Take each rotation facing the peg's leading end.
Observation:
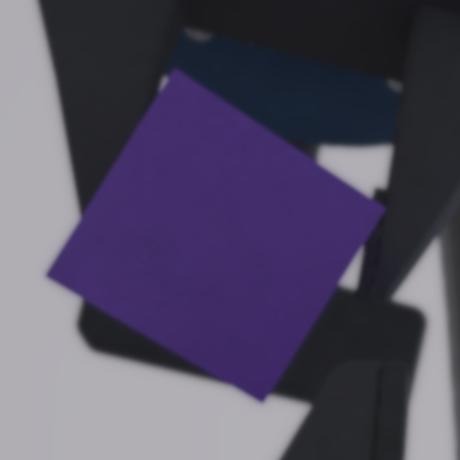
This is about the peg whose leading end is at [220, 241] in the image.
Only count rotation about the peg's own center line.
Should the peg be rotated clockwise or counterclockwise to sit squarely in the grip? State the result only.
Counterclockwise
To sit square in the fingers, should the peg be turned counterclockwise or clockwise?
Counterclockwise
